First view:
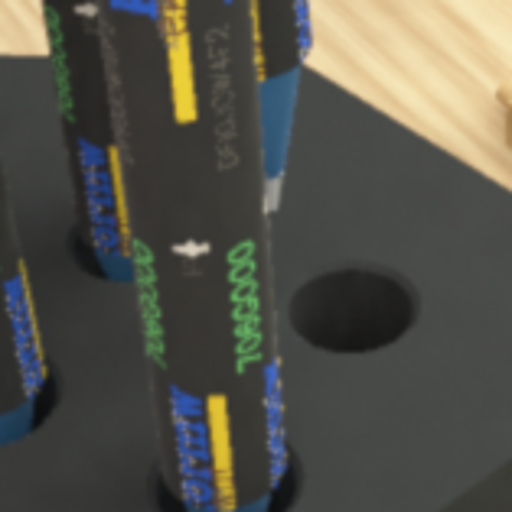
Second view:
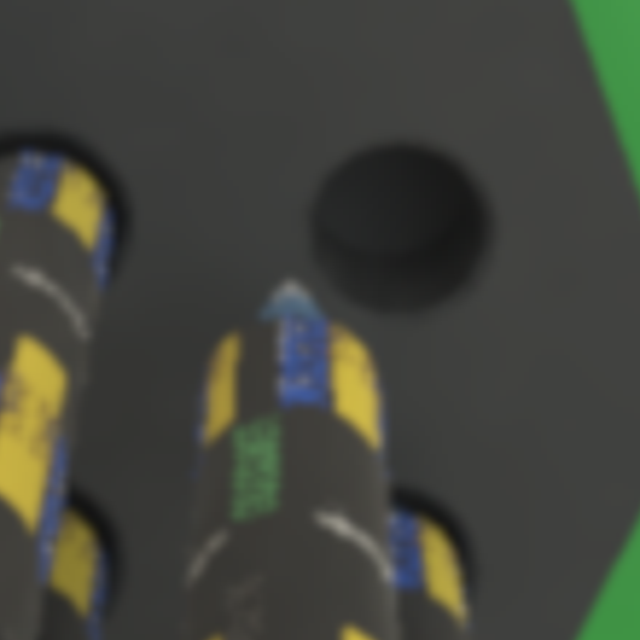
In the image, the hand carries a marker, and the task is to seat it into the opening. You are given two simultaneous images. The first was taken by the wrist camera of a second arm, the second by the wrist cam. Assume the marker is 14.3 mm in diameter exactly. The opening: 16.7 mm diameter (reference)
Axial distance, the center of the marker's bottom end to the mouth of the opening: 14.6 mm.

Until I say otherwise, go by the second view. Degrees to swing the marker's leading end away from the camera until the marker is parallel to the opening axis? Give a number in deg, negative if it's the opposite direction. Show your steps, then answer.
Leading end at (290, 291)
50 mm back along its center line: (290, 522)
If it were straight, that would be at (297, 481)
The difference has a component of 40.6 px away from the camera
At about 12.98 px/mm, that's 40.6 / 12.98 = 3.1 mm
Its back end leans asin(3.1 / 50) = 4° that way, so its leading end points towards the camera
Answer: +4

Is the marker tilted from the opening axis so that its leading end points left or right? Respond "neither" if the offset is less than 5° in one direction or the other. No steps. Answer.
neither
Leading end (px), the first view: (271, 207)
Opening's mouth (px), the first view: (350, 305)
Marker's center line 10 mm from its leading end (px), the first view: (264, 147)
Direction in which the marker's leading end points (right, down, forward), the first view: [0.06, 0.74, 0.67]
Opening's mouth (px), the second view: (397, 232)
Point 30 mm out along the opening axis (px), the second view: (413, 325)
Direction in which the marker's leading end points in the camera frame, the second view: [0.00, -0.34, 0.94]
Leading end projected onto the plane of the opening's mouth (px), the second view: (289, 247)
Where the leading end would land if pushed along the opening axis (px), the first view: (277, 292)
